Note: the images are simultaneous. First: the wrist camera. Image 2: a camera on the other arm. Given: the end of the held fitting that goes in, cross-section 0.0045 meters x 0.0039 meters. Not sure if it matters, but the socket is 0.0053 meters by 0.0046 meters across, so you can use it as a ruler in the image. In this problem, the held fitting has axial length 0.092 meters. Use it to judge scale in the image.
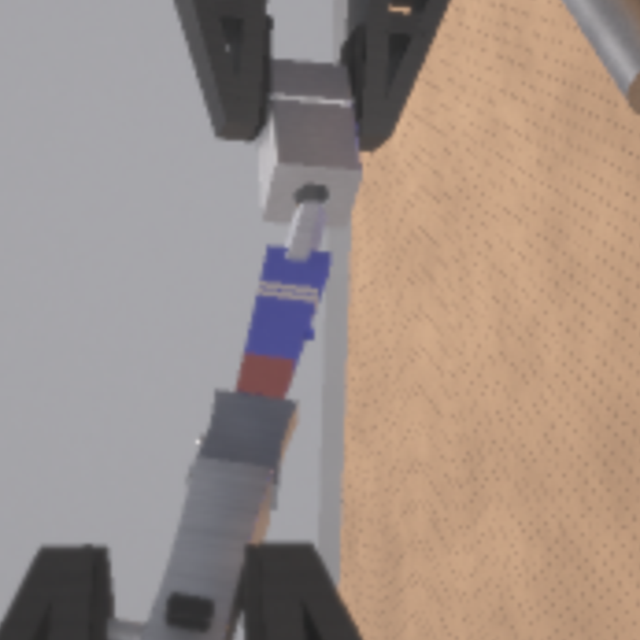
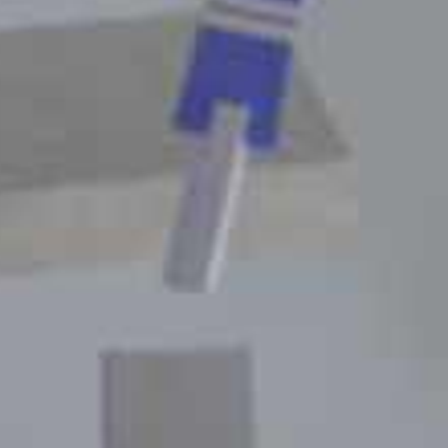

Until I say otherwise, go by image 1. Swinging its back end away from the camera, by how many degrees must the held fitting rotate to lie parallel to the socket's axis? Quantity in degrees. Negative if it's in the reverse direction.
19
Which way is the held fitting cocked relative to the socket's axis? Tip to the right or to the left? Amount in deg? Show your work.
Tip at [311, 213]
50 mm back along its center line: [248, 432]
If it were straight, that would be at [343, 532]
The difference has a component of 81.7 px to the left
At about 9.2 px/mm, that's 81.7 / 9.2 = 8.9 mm
Its back end leans asin(8.9 / 50) = 10° that way, so its tip points to the right
=> Right, 10°
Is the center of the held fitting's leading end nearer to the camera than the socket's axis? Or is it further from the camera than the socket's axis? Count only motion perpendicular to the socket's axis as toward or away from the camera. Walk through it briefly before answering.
Image 1: tip at [311, 213], socket at [312, 196]
Image 2: tip at [187, 287], socket at [180, 350]
Let g be the gap along the axis, d the offset away from image 1's camera, and s the offset to the right in image 1
s ≈ -0.3 mm
In image 1 it looks 2.3 mm out along the axis: 0.71 g + 0.7 d = 2.3
In image 2 it looks 5.1 mm out along the axis: 1.0 g - 0.02 d = 5.1
Solving: g = 5.1 mm, d = -1.8 mm
=> Nearer
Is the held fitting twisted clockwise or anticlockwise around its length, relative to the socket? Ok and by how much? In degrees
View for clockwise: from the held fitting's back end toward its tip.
Hard to tell from this view: somewhere between 21° clockwise and 17° anticlockwise. I'd look again from closer, or from another side.
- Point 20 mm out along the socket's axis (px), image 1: [323, 304]
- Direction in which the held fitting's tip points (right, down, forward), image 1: [0.22, -0.47, 0.86]
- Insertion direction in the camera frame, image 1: [0.00, -0.72, 0.70]
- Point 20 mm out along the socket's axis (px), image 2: [173, 113]
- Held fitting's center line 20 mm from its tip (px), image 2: [242, 51]
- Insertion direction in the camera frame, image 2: [0.03, 0.98, -0.20]
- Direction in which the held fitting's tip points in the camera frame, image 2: [-0.22, 0.97, 0.08]
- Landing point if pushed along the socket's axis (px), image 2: [189, 349]
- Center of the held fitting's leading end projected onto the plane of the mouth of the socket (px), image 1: [309, 187]
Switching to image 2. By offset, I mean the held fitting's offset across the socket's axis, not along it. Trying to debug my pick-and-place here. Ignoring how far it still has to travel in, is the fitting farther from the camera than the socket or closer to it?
Closer
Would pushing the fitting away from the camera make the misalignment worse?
No
